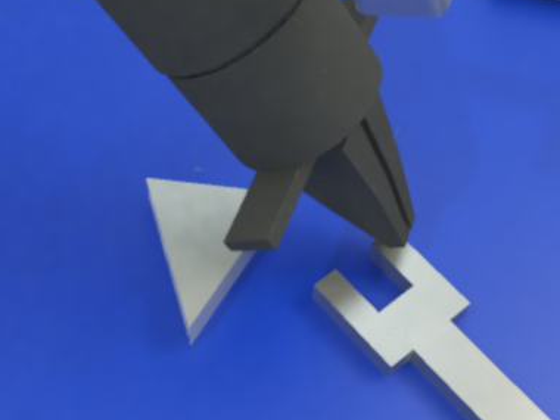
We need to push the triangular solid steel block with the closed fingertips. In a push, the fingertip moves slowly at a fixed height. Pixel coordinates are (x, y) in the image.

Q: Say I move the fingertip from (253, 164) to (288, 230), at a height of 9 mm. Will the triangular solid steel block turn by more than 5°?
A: Yes.
